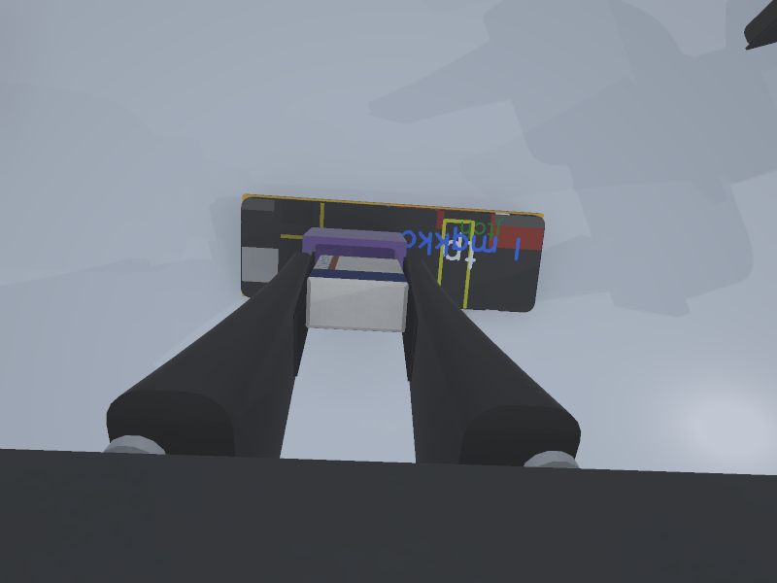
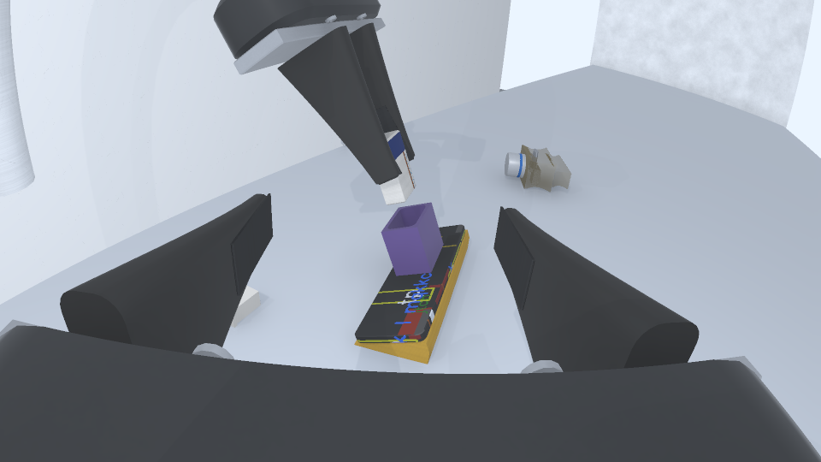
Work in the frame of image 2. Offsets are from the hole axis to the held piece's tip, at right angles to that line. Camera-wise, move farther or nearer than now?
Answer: Farther

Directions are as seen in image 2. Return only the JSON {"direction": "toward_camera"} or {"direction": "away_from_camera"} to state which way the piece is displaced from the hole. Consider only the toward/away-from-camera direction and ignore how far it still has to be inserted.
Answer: {"direction": "toward_camera"}

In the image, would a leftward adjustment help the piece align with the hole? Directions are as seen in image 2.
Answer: Yes

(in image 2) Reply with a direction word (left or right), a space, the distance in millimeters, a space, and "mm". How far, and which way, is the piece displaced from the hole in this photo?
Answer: right 0.6 mm
